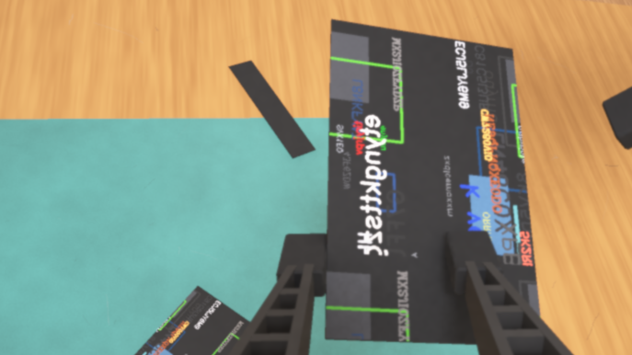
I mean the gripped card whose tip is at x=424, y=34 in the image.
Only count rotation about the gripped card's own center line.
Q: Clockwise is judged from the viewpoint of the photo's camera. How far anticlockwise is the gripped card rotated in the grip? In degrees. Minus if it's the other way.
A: -15
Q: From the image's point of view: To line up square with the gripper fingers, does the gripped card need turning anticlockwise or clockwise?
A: anticlockwise
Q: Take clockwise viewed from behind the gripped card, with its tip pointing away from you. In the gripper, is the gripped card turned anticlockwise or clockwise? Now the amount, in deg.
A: clockwise, 15 degrees
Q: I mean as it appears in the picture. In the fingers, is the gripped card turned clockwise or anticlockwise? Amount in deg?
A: clockwise, 15 degrees
